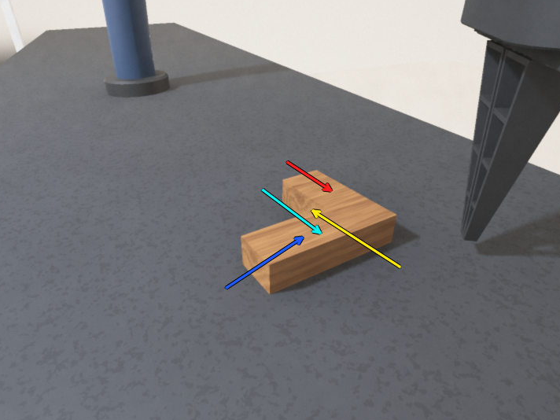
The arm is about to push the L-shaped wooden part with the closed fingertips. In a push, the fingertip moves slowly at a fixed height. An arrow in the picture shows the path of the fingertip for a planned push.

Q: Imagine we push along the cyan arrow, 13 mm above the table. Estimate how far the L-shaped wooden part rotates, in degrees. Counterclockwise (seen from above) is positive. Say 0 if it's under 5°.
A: 19
